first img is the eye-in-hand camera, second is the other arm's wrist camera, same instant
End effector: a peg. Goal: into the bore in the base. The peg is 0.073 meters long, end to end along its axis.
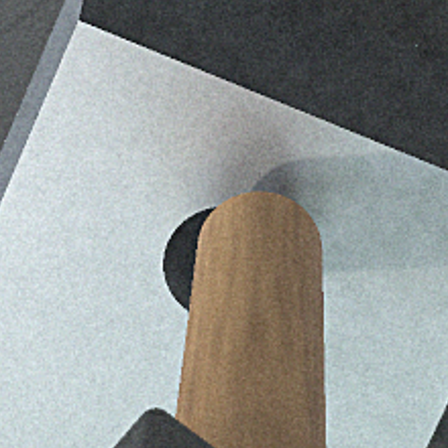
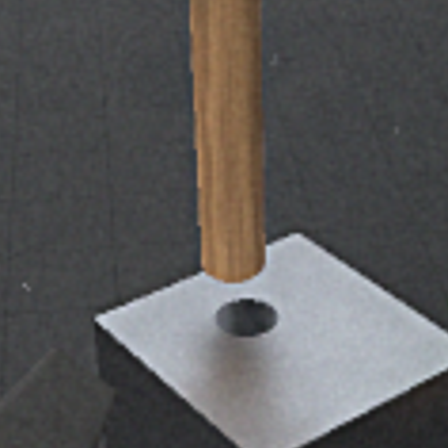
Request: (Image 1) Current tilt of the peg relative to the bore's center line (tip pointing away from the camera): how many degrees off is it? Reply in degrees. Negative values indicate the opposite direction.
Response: -0.7
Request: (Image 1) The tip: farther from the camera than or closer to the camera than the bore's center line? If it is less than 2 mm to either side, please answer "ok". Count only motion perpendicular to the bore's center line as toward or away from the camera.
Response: closer
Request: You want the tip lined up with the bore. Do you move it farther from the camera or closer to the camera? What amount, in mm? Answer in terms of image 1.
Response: farther, 3.3 mm
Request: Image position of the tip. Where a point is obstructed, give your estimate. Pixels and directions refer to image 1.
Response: (260, 246)
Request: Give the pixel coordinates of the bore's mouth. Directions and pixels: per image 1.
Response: (224, 264)
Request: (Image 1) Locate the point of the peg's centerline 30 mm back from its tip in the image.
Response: (250, 427)
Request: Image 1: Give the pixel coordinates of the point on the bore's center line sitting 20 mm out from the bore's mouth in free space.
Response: (227, 370)
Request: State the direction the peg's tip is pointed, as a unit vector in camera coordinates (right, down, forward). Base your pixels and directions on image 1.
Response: [0.04, -0.23, 0.97]
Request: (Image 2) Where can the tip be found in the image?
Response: (233, 268)
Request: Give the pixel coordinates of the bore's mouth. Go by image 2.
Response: (246, 317)
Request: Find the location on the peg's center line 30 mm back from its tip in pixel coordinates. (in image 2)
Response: (227, 73)
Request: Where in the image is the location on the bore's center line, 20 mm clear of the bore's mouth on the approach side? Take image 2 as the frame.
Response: (244, 191)
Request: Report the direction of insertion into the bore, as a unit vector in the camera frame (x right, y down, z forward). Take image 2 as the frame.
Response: [-0.01, 0.84, 0.54]
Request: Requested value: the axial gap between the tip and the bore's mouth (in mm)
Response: 5.6 mm
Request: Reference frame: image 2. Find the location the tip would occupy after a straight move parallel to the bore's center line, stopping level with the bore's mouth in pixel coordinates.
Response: (234, 301)
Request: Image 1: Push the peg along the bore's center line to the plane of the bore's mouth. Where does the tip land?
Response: (258, 220)
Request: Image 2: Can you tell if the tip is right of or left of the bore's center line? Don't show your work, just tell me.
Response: left
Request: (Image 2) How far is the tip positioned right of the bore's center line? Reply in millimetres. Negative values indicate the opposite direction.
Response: -1.6
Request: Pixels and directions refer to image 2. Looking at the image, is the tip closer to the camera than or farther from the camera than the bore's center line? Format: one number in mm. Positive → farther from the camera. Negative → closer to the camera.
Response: 3.8
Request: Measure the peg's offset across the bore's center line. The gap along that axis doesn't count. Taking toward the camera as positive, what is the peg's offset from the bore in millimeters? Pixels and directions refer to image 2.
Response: -3.8 mm
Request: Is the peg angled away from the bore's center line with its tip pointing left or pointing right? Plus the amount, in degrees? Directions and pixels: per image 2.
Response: right, 0.5 degrees
